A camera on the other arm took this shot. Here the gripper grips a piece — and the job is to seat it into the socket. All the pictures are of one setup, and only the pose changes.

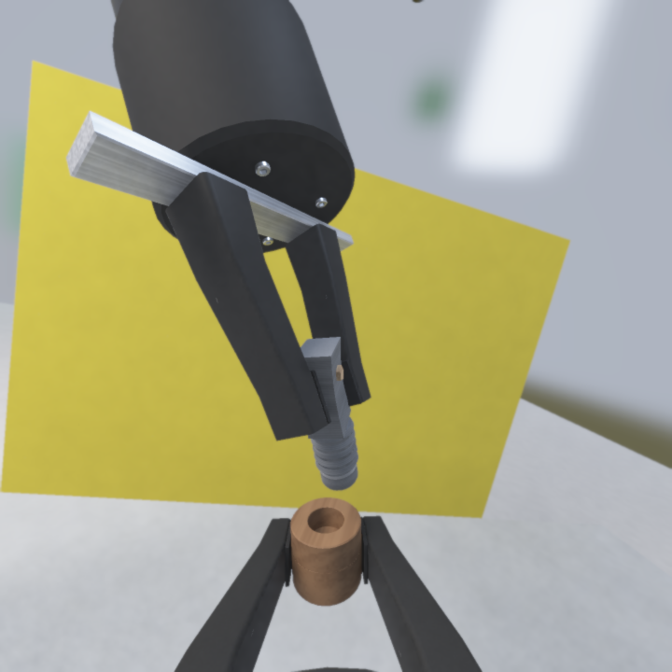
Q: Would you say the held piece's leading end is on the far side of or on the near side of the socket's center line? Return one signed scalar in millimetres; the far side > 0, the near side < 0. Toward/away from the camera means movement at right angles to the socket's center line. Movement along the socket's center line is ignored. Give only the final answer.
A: -2
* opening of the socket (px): (326,519)
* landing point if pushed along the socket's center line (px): (340,521)

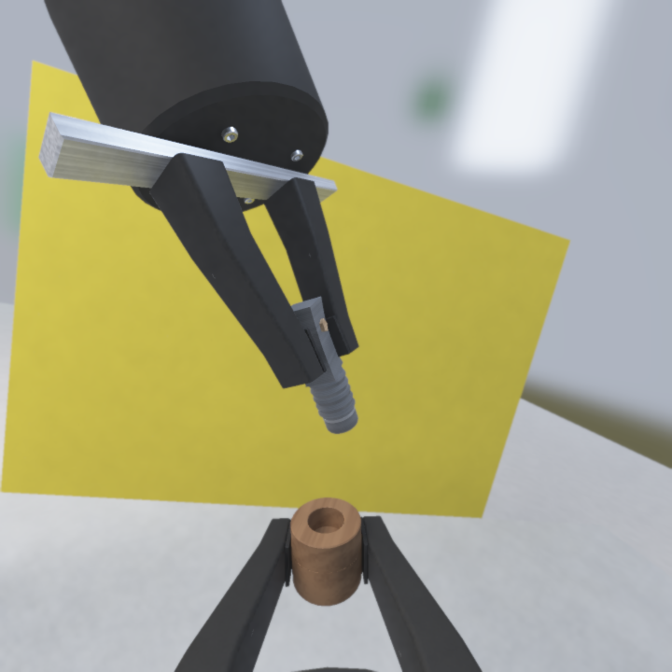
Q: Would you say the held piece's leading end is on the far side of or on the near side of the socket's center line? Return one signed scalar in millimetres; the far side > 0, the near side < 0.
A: 13
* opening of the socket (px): (326,519)
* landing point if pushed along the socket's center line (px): (344,498)

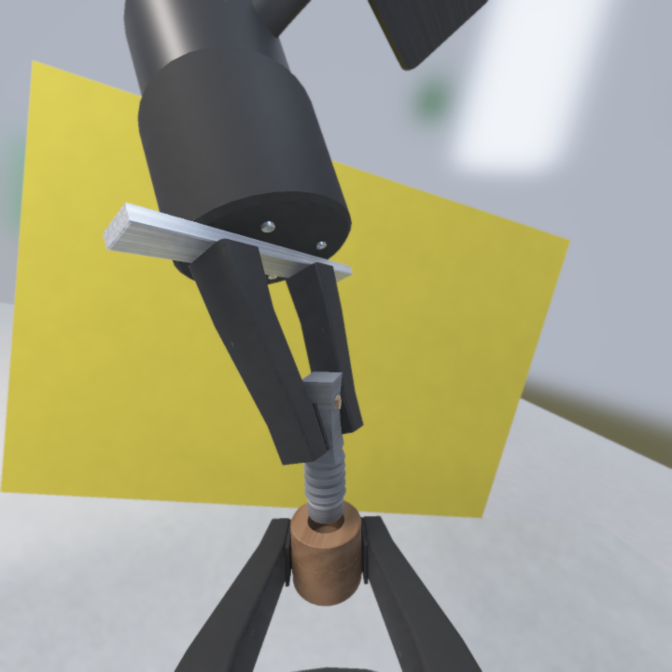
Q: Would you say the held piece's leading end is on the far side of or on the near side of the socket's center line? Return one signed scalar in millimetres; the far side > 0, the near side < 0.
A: 0
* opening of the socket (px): (326,519)
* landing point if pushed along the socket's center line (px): (326,519)

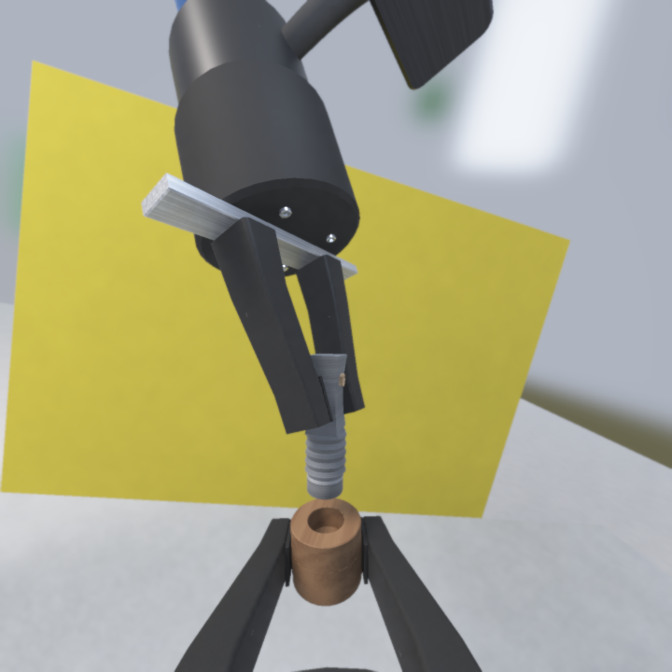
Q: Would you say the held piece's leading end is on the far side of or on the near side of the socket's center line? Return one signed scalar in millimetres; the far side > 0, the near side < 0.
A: 2
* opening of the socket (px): (326,519)
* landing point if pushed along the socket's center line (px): (325,516)
